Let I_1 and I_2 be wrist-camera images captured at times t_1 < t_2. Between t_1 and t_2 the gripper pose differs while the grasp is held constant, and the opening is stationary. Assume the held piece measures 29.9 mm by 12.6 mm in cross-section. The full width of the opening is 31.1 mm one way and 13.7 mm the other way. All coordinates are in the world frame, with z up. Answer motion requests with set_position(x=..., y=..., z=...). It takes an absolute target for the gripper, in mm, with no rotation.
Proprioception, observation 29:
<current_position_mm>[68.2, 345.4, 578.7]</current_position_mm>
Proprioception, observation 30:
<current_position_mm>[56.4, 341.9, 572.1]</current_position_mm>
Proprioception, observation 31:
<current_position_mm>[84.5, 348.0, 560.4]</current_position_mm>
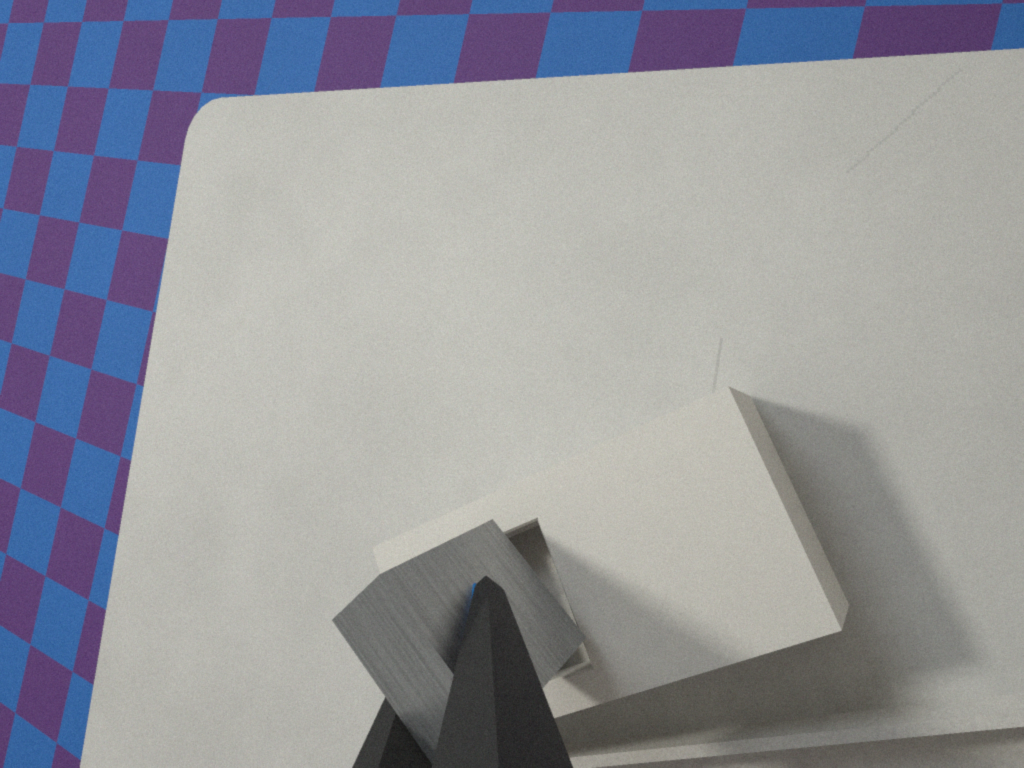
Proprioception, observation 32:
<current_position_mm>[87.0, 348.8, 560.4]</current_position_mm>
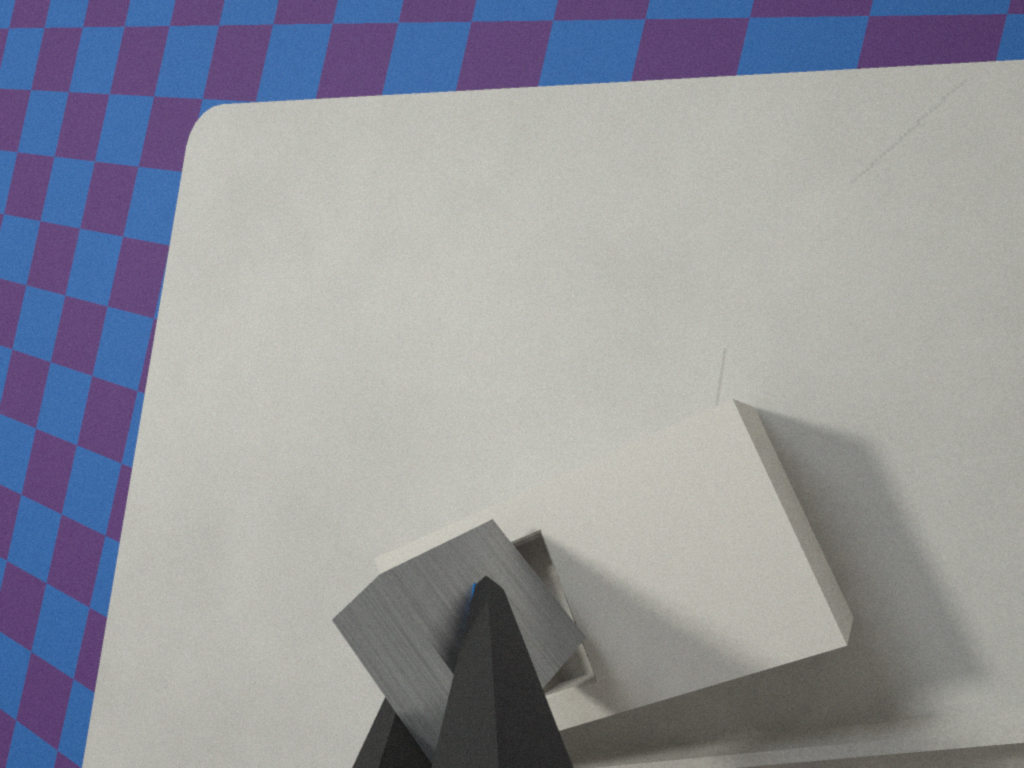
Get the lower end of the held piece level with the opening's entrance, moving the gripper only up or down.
set_position(x=87.0, y=348.8, z=555.4)
